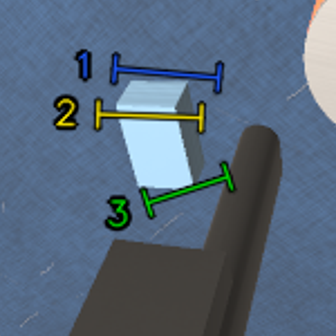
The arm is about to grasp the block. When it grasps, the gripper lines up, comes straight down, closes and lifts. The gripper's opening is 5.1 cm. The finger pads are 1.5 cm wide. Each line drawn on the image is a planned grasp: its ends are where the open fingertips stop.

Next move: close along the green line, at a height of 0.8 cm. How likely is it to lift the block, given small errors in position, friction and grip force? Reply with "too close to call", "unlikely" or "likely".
unlikely
